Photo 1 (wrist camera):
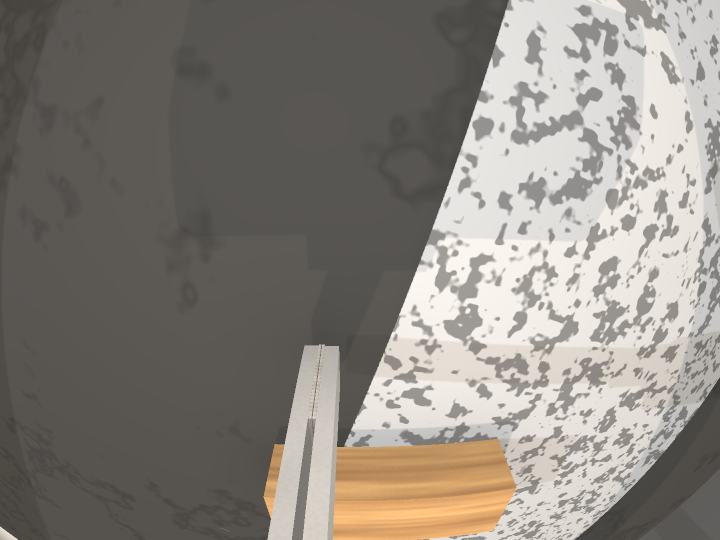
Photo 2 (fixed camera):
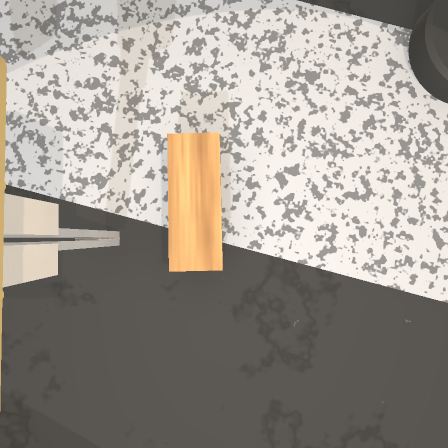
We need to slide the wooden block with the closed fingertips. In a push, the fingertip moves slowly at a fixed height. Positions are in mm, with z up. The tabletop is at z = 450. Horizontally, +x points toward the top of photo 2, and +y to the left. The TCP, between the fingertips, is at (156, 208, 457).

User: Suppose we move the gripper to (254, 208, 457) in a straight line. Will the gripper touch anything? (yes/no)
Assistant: no
